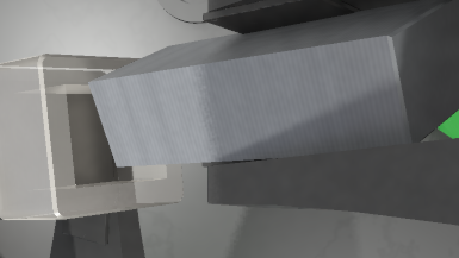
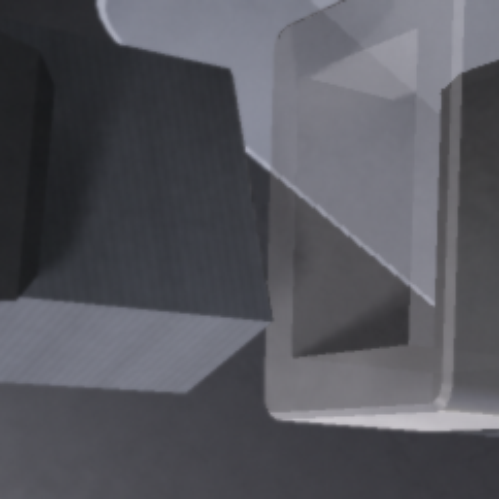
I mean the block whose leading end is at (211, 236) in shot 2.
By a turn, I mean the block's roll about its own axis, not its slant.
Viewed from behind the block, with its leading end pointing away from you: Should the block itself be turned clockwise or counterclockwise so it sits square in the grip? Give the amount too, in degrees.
Clockwise, 26°
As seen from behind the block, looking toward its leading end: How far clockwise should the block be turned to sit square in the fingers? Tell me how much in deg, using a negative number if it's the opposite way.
26
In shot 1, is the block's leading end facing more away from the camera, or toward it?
Away
